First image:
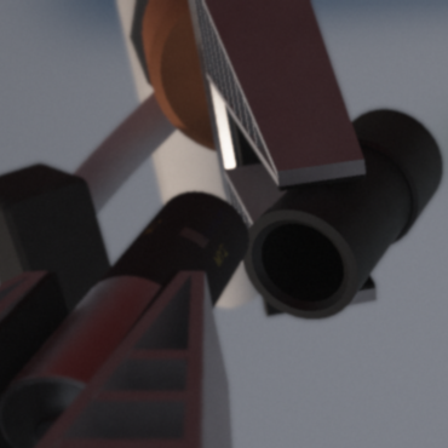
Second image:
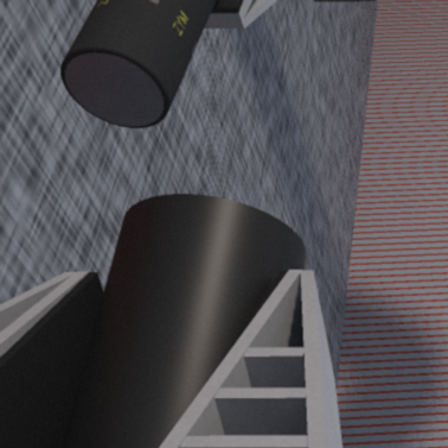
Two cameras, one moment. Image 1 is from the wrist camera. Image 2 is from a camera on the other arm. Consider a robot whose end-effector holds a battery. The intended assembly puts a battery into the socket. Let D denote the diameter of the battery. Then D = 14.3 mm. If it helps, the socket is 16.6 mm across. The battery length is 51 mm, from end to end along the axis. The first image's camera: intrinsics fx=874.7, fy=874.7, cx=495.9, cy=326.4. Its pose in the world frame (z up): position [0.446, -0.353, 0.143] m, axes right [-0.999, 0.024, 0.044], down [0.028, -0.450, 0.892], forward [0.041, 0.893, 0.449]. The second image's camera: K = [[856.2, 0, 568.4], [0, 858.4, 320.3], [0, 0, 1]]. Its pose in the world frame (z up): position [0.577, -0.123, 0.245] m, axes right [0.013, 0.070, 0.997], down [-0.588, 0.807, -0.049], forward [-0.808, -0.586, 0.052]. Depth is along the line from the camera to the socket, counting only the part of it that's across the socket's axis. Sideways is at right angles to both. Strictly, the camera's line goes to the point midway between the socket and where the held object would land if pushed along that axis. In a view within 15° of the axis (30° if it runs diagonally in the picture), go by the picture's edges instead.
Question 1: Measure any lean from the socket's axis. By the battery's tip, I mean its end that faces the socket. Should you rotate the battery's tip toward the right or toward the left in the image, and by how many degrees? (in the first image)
Toward the right, 7°

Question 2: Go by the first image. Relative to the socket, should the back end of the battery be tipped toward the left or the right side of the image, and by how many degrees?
Toward the left side, 7 degrees

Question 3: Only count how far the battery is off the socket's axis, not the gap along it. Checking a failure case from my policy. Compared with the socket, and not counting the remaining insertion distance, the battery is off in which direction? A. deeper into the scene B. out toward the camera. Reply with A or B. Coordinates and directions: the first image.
B

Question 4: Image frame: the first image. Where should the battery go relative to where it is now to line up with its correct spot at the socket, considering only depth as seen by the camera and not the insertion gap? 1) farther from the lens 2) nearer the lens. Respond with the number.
1

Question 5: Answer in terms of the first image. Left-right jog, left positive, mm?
-15.2 mm

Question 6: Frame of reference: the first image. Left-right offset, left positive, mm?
15.2 mm
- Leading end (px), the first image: (204, 232)
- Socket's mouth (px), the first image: (299, 266)
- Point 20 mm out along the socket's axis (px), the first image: (253, 320)
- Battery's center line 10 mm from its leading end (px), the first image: (183, 261)
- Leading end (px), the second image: (115, 91)
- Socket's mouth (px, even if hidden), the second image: (217, 241)
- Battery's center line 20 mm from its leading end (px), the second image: (156, 6)
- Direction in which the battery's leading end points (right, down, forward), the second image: [-0.01, 0.81, -0.59]
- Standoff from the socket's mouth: 2.20 cm
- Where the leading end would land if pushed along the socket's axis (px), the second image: (75, 225)
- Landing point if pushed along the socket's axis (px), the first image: (264, 180)
